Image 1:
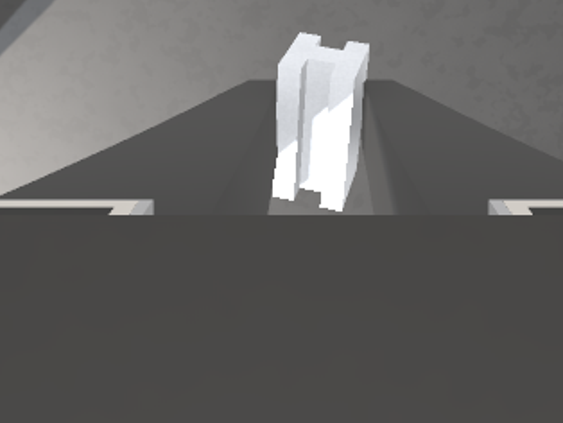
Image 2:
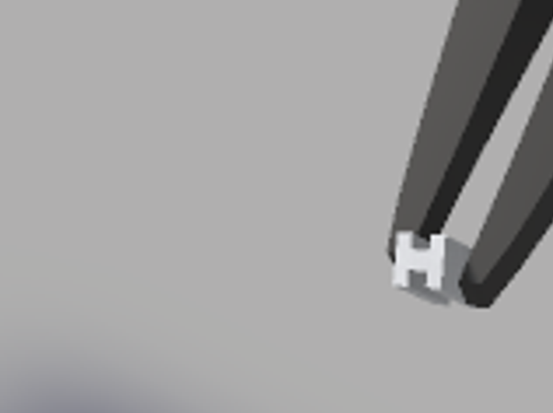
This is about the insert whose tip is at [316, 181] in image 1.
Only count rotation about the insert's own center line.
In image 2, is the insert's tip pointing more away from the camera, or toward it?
Toward
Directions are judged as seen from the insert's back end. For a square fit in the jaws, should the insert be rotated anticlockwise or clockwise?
Anticlockwise
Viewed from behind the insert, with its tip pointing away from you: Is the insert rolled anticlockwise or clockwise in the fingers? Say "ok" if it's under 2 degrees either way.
Clockwise
